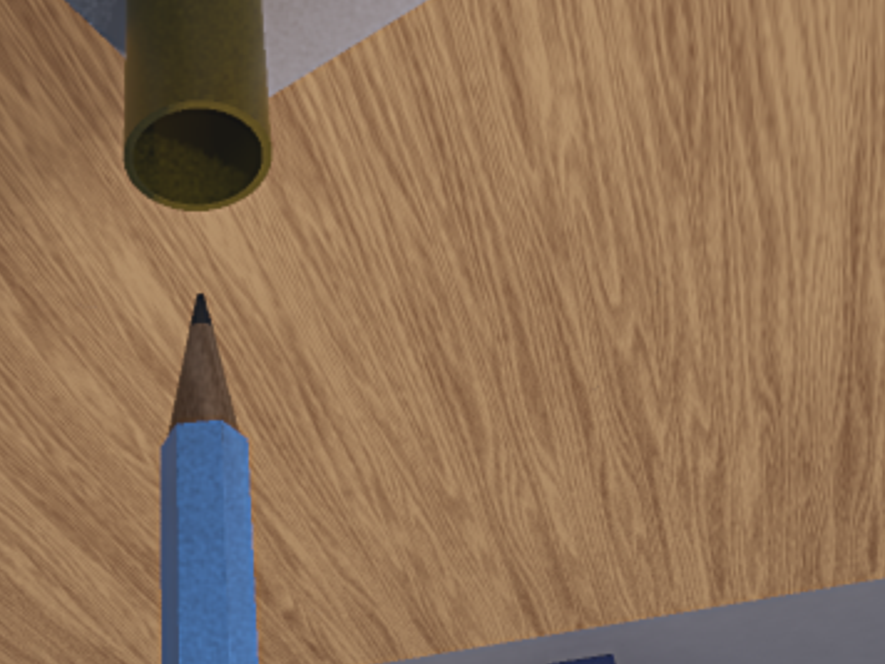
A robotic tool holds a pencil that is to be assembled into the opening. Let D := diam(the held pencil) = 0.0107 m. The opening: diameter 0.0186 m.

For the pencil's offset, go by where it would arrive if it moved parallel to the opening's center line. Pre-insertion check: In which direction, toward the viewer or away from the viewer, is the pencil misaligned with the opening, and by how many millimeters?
Toward the viewer, 0.8 mm
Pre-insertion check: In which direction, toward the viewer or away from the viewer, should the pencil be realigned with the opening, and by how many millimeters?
Away from the viewer, 0.8 mm
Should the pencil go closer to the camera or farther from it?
Farther
